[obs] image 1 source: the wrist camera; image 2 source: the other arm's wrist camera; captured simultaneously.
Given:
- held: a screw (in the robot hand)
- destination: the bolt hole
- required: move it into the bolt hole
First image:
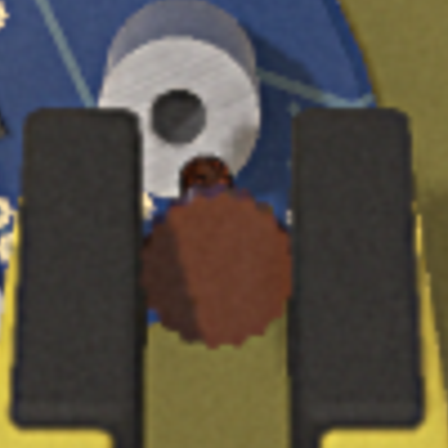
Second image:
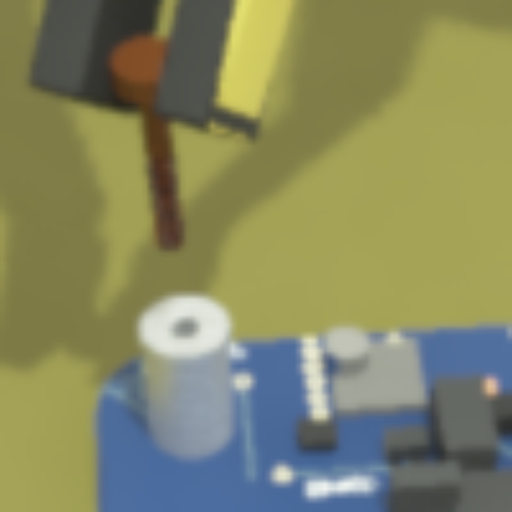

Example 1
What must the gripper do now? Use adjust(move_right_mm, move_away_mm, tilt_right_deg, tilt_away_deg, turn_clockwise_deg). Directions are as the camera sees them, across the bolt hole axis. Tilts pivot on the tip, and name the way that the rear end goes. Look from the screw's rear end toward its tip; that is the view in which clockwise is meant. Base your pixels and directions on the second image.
adjust(0.8, -2.0, 2, 1, 0)
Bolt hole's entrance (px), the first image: (178, 118)
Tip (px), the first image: (205, 180)
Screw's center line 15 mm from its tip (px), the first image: (213, 237)
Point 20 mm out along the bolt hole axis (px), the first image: (172, 195)
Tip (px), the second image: (170, 242)
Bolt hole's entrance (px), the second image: (185, 326)
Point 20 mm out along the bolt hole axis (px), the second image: (174, 175)
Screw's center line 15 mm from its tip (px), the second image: (156, 124)
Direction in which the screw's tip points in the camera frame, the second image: [0.01, 0.67, 0.75]
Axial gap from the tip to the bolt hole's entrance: 9.8 mm
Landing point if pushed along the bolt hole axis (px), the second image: (176, 313)
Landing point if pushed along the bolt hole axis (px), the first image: (205, 143)
